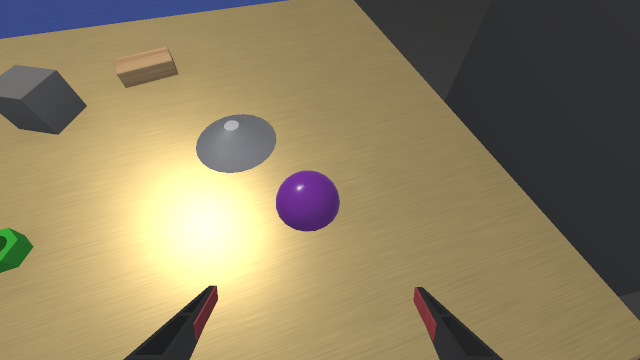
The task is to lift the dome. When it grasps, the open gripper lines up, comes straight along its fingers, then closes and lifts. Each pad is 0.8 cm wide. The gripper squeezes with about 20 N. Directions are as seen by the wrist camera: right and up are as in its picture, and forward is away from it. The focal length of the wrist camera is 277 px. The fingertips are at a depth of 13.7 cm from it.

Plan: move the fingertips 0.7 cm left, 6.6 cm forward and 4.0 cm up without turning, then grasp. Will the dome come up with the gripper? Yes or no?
No
